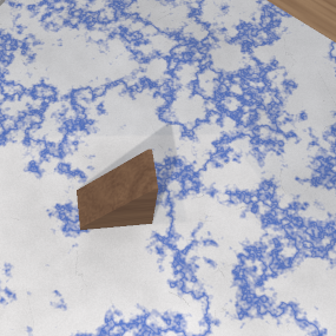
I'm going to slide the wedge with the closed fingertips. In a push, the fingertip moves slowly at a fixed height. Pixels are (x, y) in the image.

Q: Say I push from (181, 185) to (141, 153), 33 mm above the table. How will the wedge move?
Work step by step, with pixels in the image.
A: In the image, it goes mostly left.
The center of mass is at (125, 195). Projected to the push's height, it's at (126, 178).
The push's line passes above the center of mass.
Pushing left, above the center of mass, turns it counterclockwise.
Answer: It slides, and turns counterclockwise by about 30° (seen from above).
